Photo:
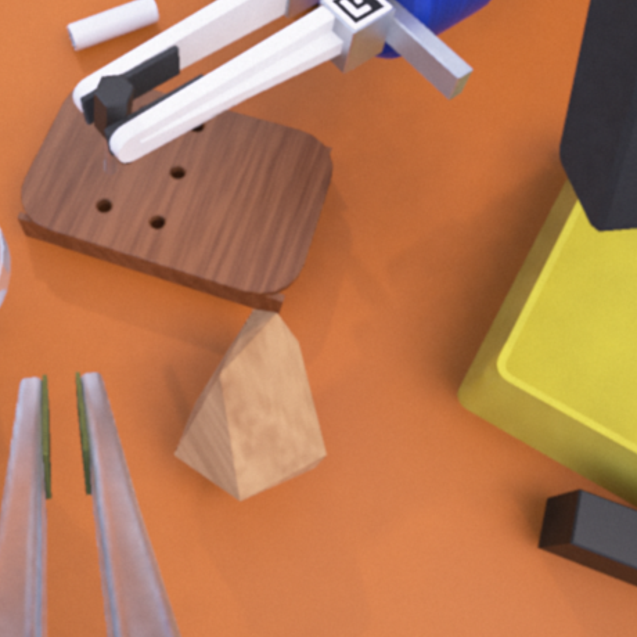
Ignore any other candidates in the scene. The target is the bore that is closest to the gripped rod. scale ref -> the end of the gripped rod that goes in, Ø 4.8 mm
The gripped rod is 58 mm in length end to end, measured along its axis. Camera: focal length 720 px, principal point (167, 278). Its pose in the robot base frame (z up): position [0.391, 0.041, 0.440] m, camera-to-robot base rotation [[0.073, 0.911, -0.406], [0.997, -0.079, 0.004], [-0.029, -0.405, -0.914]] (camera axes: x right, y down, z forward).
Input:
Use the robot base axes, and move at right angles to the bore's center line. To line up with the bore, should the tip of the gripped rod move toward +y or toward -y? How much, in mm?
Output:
5.4 mm -y
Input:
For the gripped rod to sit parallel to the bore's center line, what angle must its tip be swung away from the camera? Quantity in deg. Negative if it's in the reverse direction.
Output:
-10
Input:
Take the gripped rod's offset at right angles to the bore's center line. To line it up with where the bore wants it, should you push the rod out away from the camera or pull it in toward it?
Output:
Push out
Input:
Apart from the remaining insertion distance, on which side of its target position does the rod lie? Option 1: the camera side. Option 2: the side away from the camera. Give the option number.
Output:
1
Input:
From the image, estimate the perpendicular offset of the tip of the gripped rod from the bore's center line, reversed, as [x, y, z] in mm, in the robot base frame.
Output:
[-1.1, -5.4, 0.0]
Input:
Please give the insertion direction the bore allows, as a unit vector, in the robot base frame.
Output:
[0.00, 0.00, -1.00]
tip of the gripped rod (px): (110, 168)
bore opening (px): (104, 205)
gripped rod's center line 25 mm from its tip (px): (111, 138)
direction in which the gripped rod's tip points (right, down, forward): [-0.09, 0.25, 0.96]
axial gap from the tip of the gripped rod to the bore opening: 28.0 mm
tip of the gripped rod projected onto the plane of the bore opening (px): (117, 206)
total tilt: 12°
